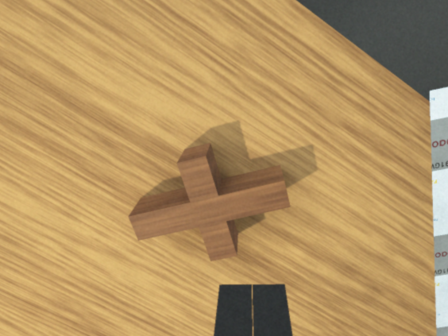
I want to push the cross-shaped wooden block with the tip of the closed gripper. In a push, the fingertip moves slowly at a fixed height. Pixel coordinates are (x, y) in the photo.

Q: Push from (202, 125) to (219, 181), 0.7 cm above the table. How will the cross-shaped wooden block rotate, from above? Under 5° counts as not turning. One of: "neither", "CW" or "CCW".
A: CW
